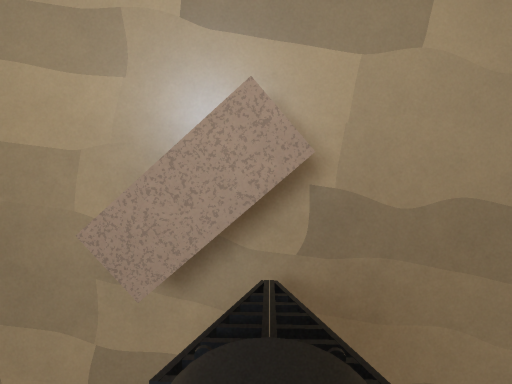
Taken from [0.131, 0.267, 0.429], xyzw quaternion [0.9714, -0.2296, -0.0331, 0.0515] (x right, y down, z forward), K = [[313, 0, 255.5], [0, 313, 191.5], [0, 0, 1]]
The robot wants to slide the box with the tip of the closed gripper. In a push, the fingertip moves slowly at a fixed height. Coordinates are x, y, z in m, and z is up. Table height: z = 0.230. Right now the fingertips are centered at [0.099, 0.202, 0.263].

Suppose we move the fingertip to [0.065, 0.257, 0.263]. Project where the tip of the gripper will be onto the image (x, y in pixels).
[168, 227]

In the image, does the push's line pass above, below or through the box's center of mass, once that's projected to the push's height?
Below it

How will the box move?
It slides, and turns clockwise by about 25° (seen from above).

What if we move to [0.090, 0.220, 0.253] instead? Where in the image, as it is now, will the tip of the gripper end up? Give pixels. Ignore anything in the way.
[239, 260]

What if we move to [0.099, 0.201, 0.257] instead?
[269, 284]
